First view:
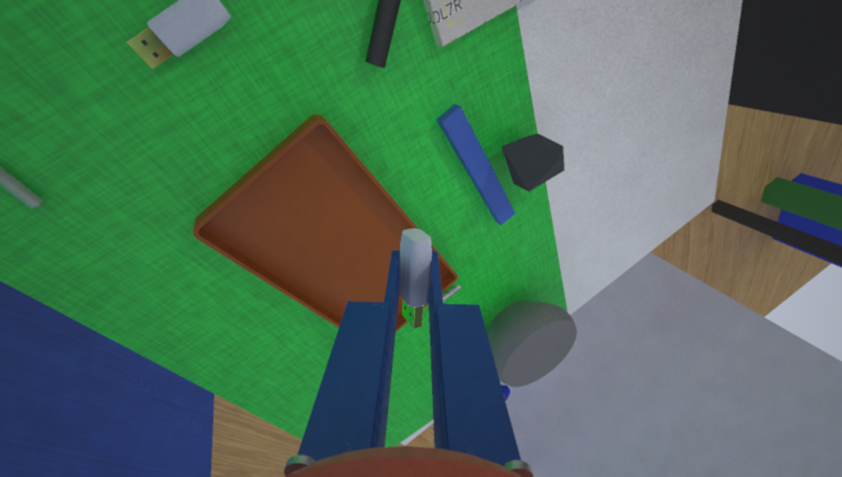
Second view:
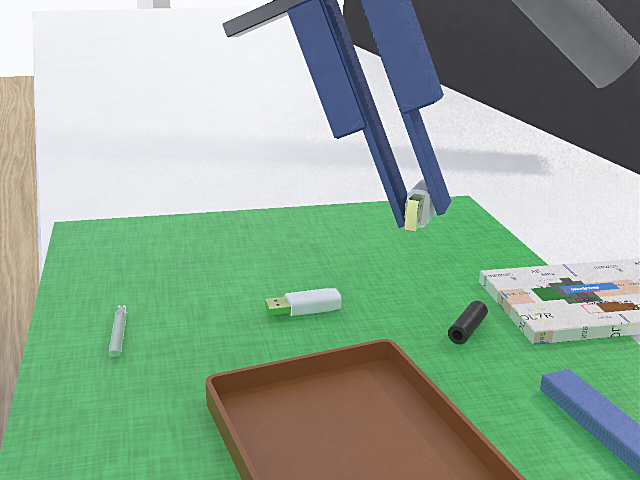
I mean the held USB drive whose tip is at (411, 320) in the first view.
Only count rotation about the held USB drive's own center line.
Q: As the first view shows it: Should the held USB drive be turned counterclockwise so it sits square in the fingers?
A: no
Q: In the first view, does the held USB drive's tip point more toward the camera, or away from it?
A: away
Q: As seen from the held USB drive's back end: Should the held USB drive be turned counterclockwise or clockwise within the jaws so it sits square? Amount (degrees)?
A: clockwise, 27°
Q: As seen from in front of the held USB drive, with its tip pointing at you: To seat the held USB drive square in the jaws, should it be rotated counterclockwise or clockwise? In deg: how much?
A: counterclockwise, 27°
